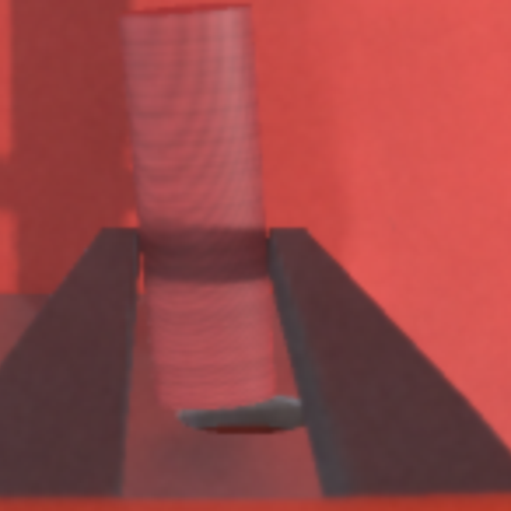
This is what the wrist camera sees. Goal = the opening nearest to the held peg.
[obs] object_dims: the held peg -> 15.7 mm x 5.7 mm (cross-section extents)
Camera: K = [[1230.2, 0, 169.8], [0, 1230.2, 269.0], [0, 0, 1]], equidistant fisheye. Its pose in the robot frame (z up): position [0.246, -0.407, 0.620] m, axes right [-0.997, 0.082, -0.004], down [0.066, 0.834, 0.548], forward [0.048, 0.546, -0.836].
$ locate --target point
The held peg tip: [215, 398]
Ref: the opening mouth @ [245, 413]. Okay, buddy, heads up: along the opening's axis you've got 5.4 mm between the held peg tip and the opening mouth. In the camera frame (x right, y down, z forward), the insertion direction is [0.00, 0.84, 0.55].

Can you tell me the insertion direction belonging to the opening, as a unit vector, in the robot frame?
[0.08, 1.00, 0.00]

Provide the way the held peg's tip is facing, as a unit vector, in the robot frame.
[0.00, 0.98, 0.19]

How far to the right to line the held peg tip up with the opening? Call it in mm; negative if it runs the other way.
4.1

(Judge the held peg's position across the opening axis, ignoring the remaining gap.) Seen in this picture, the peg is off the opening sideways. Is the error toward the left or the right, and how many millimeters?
Toward the left, 4.1 mm

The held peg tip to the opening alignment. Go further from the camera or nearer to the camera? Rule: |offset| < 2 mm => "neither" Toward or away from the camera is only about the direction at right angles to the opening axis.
further

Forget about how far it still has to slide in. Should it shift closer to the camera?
No

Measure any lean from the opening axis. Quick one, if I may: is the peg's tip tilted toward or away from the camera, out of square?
Toward

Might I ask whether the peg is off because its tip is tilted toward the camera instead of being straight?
Yes

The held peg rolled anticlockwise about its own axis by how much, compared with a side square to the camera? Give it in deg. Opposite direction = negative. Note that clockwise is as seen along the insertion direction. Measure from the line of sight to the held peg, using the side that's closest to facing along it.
-0.6

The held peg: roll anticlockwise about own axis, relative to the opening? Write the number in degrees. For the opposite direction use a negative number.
0.3

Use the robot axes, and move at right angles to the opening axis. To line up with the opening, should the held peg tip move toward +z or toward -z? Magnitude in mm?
-z, 3.4 mm

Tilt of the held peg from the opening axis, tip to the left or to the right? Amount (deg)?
right, 5.4°
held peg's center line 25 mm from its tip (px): [201, 218]
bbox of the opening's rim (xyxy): [180, 395, 310, 432]
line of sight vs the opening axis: 50.1°
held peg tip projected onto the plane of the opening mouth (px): [214, 429]
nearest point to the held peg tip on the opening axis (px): [246, 382]
